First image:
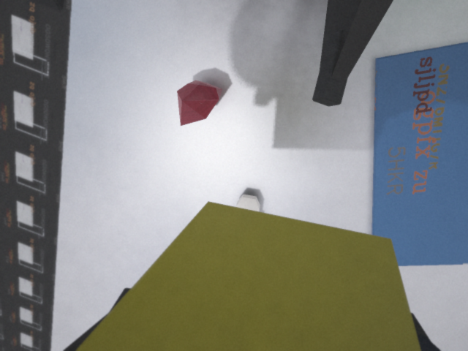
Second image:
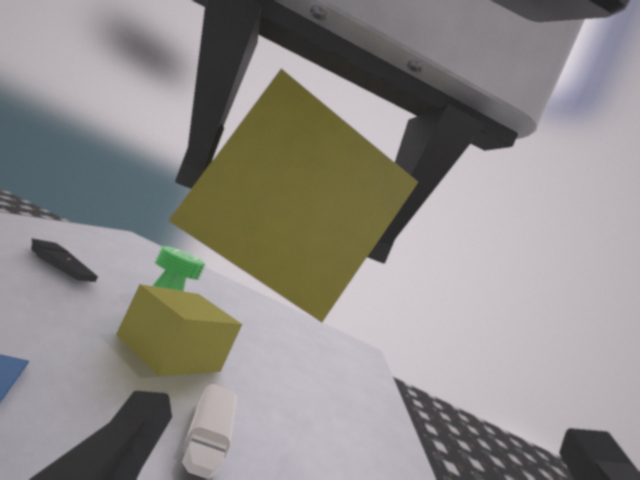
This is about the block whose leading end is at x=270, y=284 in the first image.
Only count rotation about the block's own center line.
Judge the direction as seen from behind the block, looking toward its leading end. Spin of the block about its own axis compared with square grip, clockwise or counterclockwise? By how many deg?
Counterclockwise, 14°
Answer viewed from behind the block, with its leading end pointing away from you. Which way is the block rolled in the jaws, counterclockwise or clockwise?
Counterclockwise
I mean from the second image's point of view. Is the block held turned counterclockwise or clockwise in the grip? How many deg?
Clockwise, 14°
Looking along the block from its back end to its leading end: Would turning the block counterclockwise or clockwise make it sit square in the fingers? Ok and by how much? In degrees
Clockwise, 14°
